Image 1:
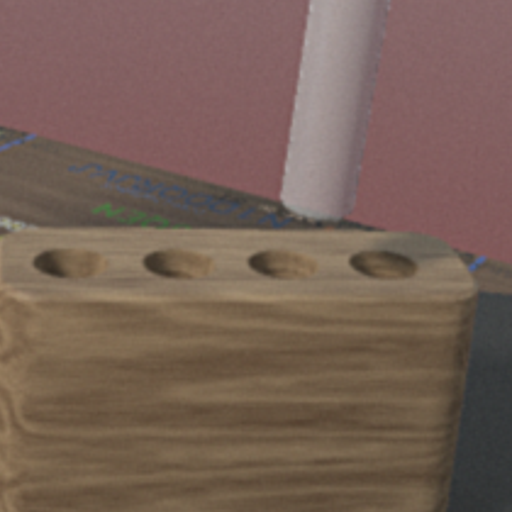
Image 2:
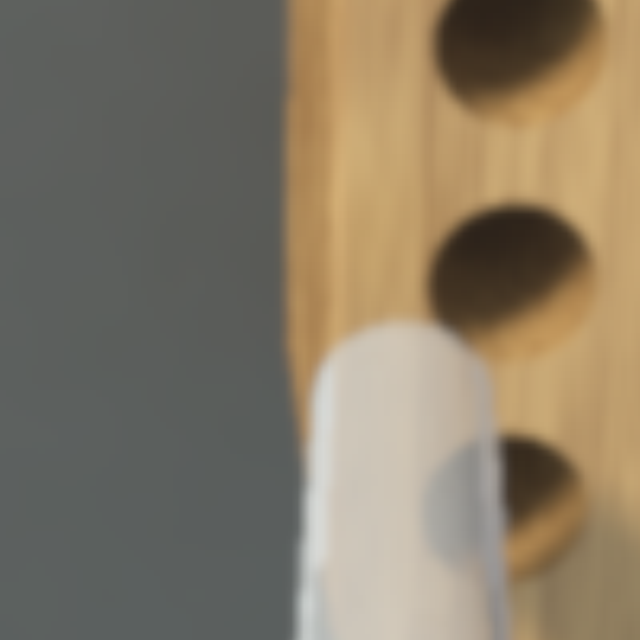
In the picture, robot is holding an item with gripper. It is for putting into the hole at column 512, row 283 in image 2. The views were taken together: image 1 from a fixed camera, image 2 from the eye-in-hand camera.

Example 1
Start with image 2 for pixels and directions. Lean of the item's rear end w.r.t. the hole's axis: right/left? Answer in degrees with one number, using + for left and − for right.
6
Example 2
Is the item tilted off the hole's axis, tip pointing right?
Yes
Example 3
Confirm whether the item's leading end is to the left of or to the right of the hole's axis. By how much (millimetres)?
12.7 mm left
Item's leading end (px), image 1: [317, 205]
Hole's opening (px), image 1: [283, 264]
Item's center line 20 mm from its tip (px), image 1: [330, 122]
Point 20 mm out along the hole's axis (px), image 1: [291, 183]
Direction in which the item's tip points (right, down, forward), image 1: [-0.16, 0.91, 0.39]
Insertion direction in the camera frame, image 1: [-0.11, 0.94, 0.32]
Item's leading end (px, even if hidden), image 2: [404, 399]
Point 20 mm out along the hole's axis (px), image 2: [540, 363]
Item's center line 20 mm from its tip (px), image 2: [404, 500]
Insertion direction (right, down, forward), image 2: [-0.14, -0.36, 0.92]
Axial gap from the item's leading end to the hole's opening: 19.5 mm
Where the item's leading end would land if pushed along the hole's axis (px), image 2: [385, 319]
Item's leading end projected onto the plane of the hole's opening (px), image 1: [308, 286]
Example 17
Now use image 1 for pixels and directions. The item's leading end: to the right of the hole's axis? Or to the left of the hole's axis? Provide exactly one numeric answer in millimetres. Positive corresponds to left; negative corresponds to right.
-6.2
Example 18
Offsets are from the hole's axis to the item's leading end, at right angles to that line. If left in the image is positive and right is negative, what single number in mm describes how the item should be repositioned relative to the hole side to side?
+6.2 mm
